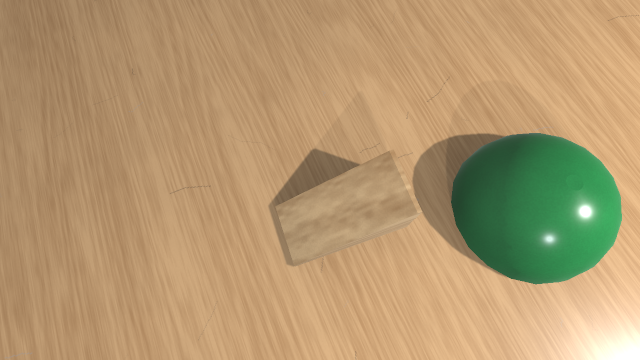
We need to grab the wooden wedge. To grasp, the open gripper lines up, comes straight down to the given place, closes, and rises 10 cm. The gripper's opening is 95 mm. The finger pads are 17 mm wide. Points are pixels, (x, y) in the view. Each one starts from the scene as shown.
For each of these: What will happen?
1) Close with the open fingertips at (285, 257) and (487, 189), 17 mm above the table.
A finger hits the dome on the way in.
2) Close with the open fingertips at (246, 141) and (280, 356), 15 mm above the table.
The fingers miss it, and close on air.
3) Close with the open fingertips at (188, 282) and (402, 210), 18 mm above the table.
A finger hits the wooden wedge on the way in.
